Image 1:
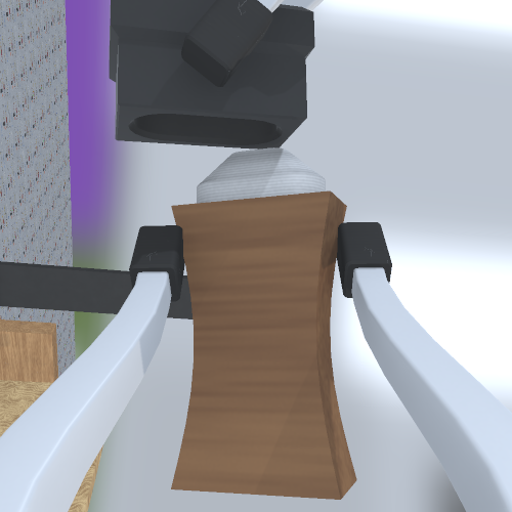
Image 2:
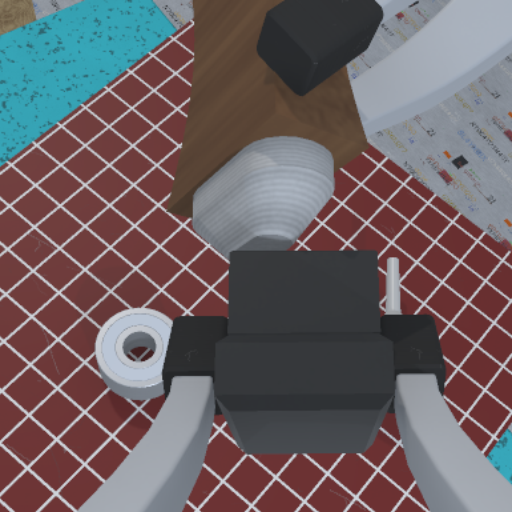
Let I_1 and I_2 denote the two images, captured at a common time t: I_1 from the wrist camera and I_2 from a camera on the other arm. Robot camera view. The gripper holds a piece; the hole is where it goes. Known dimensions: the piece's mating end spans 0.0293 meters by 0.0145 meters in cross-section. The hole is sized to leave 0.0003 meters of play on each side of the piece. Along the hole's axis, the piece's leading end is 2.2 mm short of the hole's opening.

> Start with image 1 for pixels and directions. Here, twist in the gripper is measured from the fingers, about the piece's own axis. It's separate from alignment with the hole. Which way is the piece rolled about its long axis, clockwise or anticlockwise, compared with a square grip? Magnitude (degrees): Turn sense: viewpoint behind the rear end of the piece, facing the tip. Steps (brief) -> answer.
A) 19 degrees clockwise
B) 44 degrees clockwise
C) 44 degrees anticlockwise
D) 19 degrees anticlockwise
Across its tip, its midline runs from (232, 156) to (287, 150)
Square in the fingers, that would run from (230, 154) to (288, 153)
So it's rolled about 19° anticlockwise
Answer: D
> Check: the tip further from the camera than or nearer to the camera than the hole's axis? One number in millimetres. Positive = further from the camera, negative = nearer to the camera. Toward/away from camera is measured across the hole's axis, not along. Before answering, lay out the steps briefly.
Image 1: tip at (259, 153), hole at (207, 130)
Image 2: tip at (259, 251), hole at (304, 293)
Let g be the gap along the axis, d the offset away from image 1's camera, and s the offset to the right in image 1
s ≈ 11.2 mm
In image 1 it looks 4.9 mm out along the axis: 0.95 g + 0.32 d - 0.01 s = 4.9
In image 2 it looks -6.8 mm across the axis (right is positive): -0.98 d + 0.21 s = -6.8
Solving: g = 2.1 mm, d = 9.3 mm
Answer: 9.3
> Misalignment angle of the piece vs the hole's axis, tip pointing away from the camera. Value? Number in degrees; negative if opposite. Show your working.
If it were straight, the piece would be seen about 73° from end-on
It's seen about 73° from end-on
Its rear end leans 73 - 73 = 0°
Answer: 0
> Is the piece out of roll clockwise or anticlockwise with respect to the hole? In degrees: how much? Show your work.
Across its tip, its midline runs from (232, 156) to (287, 150)
Matched to the hole, that would run from (230, 152) to (287, 155)
So it's rolled about 34° anticlockwise
Answer: 34 degrees anticlockwise
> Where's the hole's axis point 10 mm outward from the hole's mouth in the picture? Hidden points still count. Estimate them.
(207, 177)
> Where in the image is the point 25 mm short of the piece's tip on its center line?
(261, 265)
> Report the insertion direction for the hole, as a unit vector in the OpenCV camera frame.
[-0.02, -0.99, 0.13]
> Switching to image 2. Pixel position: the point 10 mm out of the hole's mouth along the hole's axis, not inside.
(303, 239)
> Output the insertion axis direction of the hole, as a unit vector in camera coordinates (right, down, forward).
[0.02, 0.95, -0.31]
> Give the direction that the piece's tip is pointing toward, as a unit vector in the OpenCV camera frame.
[0.02, 0.95, -0.31]
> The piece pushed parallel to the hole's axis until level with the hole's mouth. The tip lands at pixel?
(259, 264)
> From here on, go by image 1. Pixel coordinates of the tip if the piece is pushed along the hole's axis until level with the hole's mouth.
(259, 144)
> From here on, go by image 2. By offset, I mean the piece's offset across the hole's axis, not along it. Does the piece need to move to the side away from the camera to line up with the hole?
Yes
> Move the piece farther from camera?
Yes
